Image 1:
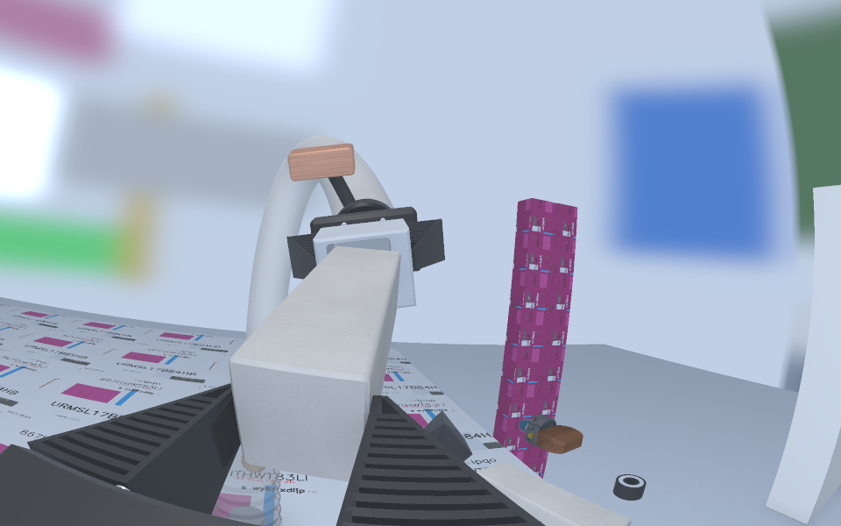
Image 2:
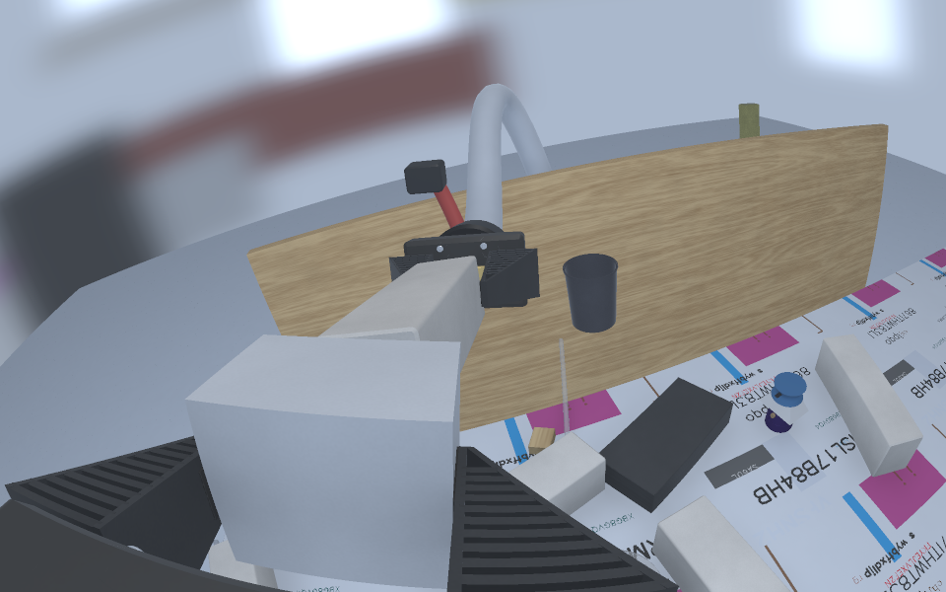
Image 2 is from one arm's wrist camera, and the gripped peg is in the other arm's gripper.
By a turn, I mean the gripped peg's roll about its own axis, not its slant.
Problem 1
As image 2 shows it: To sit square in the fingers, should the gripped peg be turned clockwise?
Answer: yes

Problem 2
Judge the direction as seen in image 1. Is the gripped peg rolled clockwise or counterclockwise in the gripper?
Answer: clockwise
